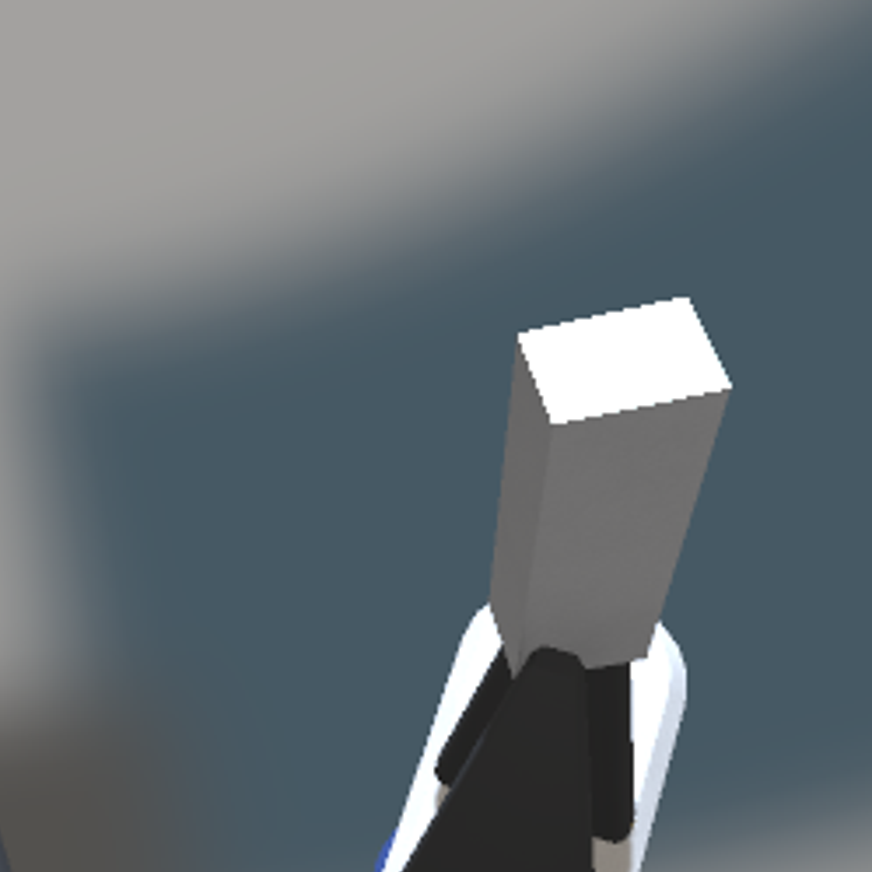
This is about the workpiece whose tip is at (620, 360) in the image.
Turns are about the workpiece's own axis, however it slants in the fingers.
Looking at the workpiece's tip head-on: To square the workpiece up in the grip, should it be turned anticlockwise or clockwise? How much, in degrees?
31 degrees clockwise

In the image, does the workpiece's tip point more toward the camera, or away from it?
Toward
